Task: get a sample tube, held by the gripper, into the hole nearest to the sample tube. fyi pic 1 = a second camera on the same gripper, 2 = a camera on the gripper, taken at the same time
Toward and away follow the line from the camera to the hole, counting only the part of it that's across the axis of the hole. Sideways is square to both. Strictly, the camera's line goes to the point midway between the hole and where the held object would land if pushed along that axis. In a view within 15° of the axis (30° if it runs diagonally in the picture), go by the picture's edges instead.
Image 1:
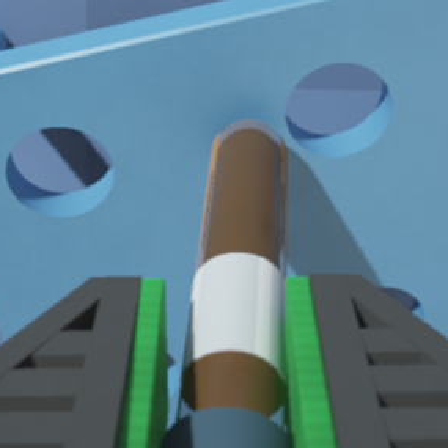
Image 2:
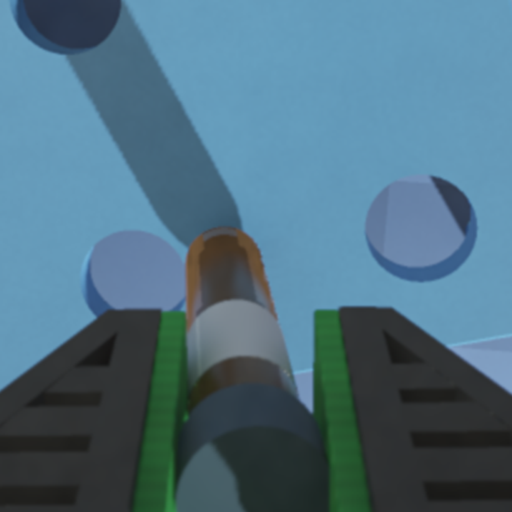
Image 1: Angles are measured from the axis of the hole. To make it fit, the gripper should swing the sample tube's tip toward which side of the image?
Left
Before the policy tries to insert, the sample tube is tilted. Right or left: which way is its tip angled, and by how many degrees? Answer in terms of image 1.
Right, 7.7 degrees
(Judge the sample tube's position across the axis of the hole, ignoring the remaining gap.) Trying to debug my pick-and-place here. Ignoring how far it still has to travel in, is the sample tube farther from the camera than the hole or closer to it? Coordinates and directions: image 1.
Farther
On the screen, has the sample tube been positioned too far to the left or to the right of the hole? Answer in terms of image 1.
It has been positioned too far to the left.
